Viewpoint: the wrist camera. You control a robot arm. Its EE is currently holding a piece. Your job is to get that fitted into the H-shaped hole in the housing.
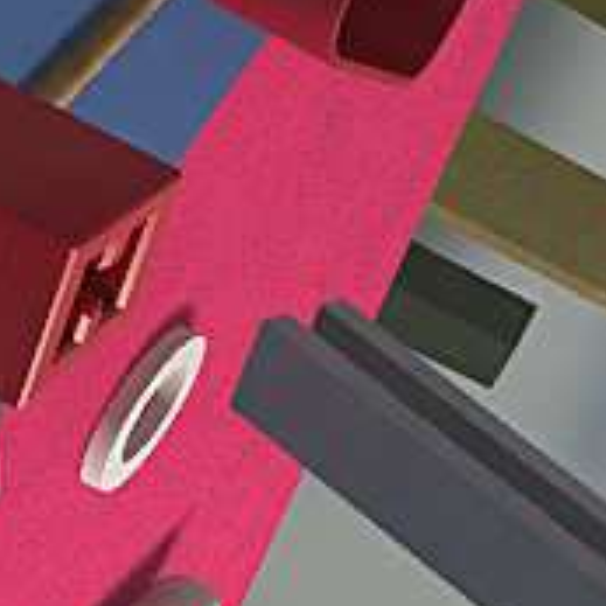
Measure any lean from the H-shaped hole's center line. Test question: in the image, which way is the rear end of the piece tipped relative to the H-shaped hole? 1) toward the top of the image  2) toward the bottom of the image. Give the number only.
2
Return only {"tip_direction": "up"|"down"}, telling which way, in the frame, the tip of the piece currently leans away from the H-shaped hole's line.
{"tip_direction": "up"}
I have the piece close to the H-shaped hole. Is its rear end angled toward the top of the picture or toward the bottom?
Bottom
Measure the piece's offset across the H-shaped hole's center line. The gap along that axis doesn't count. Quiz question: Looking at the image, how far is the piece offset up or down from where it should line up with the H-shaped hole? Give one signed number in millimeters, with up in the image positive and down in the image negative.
+2.5 mm
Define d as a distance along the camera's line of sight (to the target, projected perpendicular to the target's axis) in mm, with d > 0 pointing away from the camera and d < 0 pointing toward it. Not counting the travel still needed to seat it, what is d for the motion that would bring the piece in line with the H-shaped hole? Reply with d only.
-3.3
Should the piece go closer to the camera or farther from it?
Closer
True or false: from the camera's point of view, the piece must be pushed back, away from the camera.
False
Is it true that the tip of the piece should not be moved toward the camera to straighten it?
No
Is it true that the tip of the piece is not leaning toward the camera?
Yes
